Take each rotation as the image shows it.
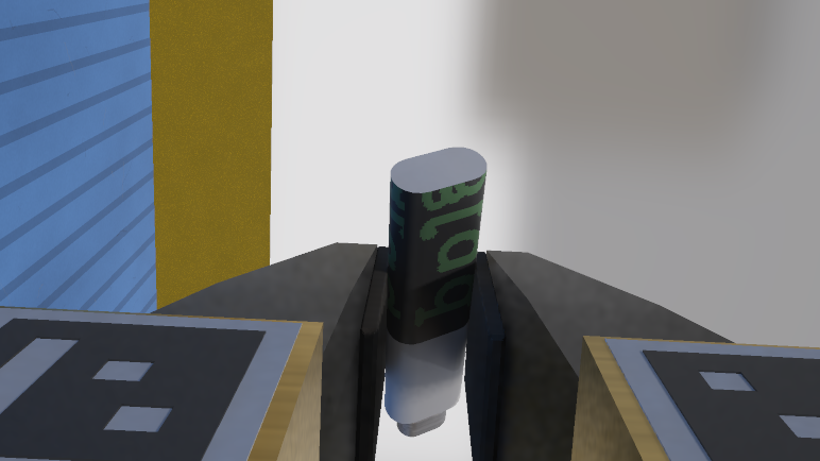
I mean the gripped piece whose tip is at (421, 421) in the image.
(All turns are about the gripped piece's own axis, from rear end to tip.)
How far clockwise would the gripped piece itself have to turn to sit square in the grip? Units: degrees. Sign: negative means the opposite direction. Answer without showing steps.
28
